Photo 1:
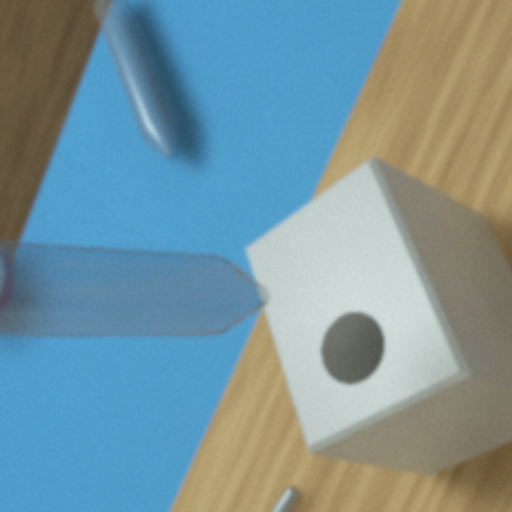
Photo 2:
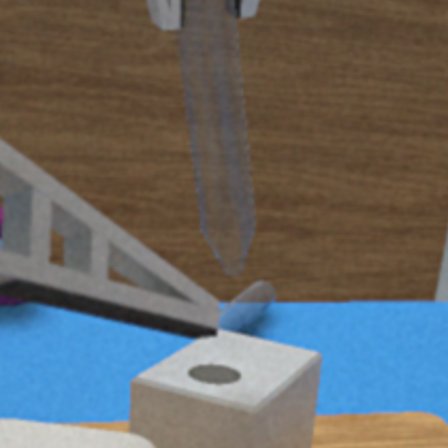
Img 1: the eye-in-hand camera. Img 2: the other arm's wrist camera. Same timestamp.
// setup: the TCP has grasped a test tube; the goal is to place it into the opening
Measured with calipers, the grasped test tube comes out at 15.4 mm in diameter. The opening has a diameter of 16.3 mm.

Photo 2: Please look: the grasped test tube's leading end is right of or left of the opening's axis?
right

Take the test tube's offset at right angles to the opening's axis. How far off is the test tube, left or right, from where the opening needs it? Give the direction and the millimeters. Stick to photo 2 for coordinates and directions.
3.7 mm right

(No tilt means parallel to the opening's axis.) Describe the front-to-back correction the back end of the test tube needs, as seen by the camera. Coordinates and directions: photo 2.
Leaning away from the camera

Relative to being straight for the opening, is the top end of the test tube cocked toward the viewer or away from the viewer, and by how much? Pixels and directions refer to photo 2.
Toward the viewer, 6°

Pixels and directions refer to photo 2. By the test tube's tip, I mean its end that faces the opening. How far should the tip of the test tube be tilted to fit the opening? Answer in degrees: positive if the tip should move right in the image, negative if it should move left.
-10°

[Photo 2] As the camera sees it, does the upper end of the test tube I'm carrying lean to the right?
No

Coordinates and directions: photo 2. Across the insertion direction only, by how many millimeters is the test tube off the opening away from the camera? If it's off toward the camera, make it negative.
+2.8 mm

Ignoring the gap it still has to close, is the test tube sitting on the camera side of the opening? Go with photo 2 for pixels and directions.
No

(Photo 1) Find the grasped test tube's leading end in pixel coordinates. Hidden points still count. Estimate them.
[262, 296]

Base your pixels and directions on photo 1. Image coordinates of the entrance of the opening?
[352, 347]

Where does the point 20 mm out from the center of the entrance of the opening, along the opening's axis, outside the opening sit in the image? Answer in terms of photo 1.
[293, 329]

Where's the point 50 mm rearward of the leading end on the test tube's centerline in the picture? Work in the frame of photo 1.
[55, 290]

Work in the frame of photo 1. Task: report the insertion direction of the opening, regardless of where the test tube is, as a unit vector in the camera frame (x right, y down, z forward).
[0.79, 0.24, 0.57]

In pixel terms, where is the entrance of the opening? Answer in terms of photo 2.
[214, 374]

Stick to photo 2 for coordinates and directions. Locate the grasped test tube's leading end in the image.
[234, 273]

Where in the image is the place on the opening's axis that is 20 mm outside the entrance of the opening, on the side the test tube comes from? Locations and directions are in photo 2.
[218, 310]

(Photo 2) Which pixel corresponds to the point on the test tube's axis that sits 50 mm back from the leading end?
[213, 88]

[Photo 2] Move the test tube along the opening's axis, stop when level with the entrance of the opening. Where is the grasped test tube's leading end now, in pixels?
[227, 371]

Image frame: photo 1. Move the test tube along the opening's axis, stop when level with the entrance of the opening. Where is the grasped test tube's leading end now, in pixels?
[354, 326]

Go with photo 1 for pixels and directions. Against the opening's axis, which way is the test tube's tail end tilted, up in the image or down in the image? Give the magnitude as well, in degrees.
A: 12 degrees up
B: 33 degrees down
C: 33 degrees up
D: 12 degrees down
D
